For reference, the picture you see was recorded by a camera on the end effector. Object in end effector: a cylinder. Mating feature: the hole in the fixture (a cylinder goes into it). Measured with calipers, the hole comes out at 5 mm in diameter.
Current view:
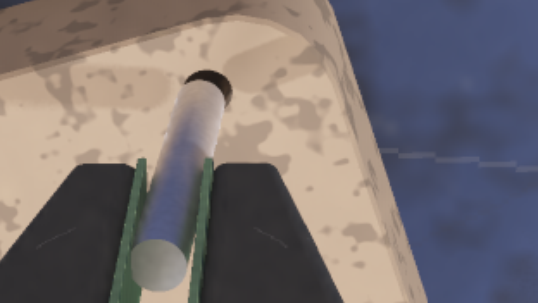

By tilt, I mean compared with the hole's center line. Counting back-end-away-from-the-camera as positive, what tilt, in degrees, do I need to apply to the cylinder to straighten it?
5 degrees

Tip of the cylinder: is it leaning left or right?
Right.

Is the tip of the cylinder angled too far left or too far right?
Too far right
